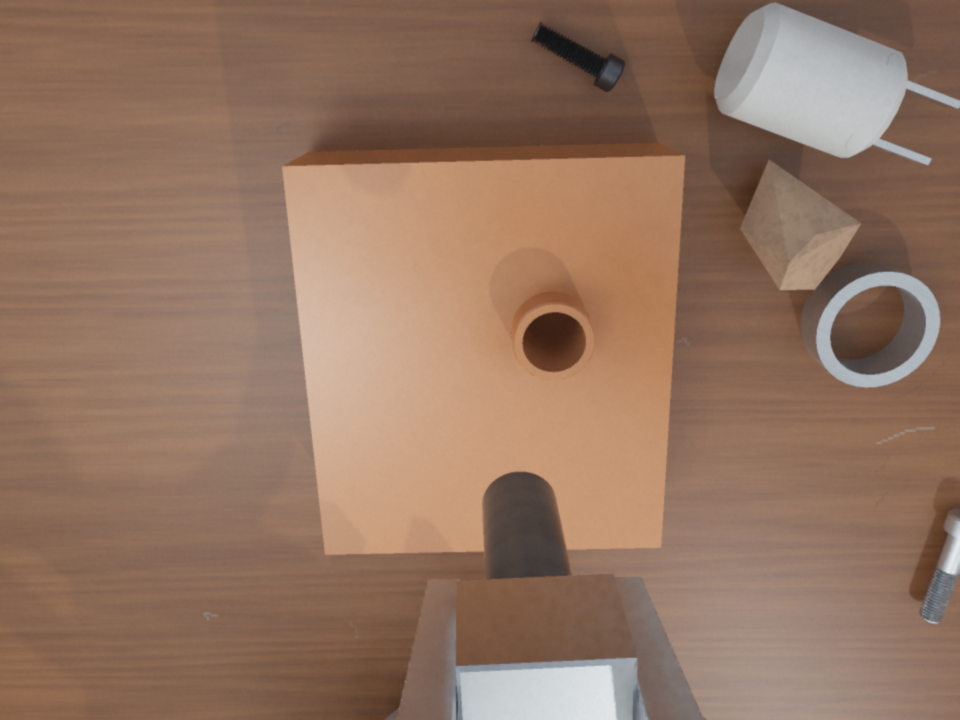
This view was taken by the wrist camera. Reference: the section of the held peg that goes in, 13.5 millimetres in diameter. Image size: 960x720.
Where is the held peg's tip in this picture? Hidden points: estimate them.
(518, 501)
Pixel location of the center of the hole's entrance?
(554, 342)
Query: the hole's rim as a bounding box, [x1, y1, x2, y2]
[522, 312, 585, 372]
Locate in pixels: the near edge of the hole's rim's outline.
(549, 312)
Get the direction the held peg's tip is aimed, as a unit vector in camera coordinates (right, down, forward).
[-0.02, -0.36, 0.93]
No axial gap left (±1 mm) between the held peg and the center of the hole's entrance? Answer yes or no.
No
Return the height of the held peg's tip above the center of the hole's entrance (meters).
0.0348 m
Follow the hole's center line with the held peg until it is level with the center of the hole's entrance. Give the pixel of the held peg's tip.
(512, 420)
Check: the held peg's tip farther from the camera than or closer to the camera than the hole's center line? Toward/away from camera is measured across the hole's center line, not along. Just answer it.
Farther
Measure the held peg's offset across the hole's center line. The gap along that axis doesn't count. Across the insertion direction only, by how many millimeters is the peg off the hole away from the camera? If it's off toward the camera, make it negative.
+16.7 mm
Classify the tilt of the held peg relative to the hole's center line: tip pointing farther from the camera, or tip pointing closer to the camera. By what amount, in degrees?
Closer, 0.7°
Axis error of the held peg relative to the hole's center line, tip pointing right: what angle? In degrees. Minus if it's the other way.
-1.2
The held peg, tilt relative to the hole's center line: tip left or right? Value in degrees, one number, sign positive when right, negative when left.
-1.2
